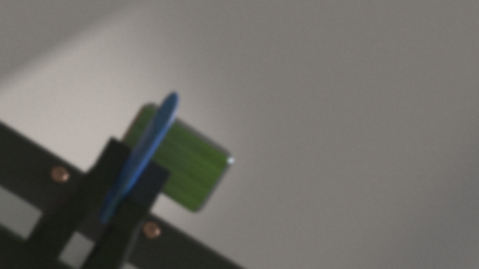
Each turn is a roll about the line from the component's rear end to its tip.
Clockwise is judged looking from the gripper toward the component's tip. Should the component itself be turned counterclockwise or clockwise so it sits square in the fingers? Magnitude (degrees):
counterclockwise, 5.7°

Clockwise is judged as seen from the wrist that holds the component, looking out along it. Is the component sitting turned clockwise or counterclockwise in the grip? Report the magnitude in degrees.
clockwise, 5.7°
